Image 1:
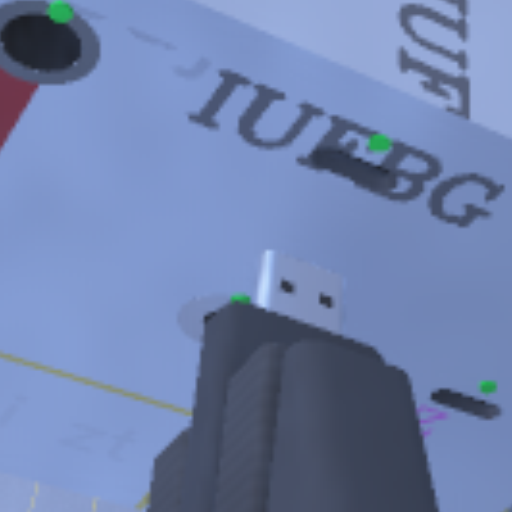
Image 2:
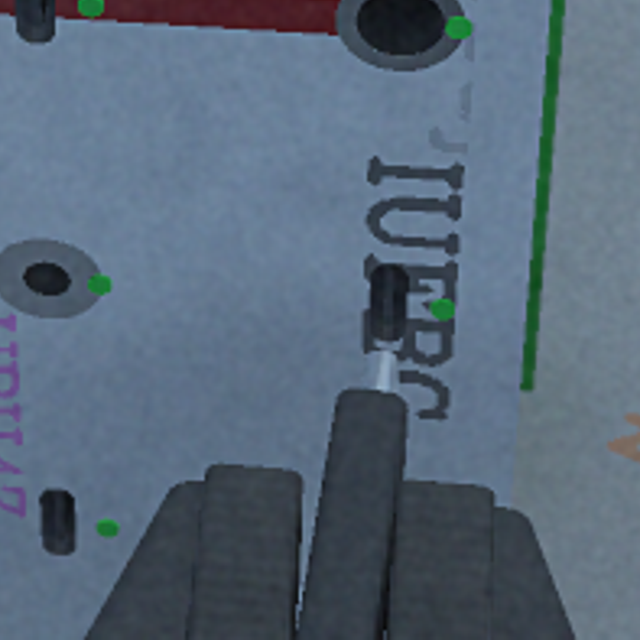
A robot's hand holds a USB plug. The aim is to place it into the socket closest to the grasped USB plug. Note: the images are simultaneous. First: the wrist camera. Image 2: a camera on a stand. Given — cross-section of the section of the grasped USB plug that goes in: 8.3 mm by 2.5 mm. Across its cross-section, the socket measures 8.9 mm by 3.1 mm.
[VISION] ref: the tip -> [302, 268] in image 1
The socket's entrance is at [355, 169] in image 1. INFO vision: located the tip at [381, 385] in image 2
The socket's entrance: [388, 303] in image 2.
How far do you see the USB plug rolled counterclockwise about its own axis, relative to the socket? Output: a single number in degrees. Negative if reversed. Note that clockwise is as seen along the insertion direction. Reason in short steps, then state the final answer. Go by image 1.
Across its tip, its midline runs from [259, 252] to [344, 283]
Matched to the socket, that would run from [259, 252] to [345, 283]
So it's rolled about 0°
Answer: 0
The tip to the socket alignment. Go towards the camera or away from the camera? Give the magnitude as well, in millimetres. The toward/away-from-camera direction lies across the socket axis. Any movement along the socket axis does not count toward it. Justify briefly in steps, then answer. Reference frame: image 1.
Image 1: tip at [302, 268], socket at [355, 169]
Image 2: tip at [381, 385], socket at [388, 303]
Let g be the gap along the axis, d the offset away from image 1's camera, and s the offset to the right in image 1
s ≈ -4.2 mm
In image 1 it looks 8.5 mm out along the axis: 0.75 g + 0.66 d + 0.01 s = 8.5
In image 2 it looks -0.1 mm across the axis (right is positive): -0.88 d + 0.47 s = -0.1
Solving: g = 13.3 mm, d = -2.1 mm
Answer: 2.1 mm away
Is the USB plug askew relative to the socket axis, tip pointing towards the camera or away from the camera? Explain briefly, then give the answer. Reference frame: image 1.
If it were straight, the USB plug would be seen about 52° from end-on
It's seen about 56° from end-on
Its tail end leans 56 - 52 = 4° away from the camera, so its tip points towards the camera
Answer: towards
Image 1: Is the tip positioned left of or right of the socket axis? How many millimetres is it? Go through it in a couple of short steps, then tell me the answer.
Tip at [302, 268], socket at [355, 169]
Gap along the axis ≈ 13.3 mm
Pushed straight in, it lands at [309, 151]
Its miss has a component of 46.4 px left
Scale that way ≈ 11.08 px/mm
Offset = 46.4 / 11.08 = 4.2 mm
Answer: 4.2 mm left
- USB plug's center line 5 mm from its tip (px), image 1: [298, 317]
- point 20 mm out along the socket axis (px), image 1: [349, 349]
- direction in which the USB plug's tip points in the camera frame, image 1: [0.02, -0.83, 0.56]
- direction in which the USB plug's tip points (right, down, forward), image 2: [0.21, -0.61, 0.76]
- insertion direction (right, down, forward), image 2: [0.14, -0.62, 0.77]
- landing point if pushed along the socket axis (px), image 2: [390, 262]
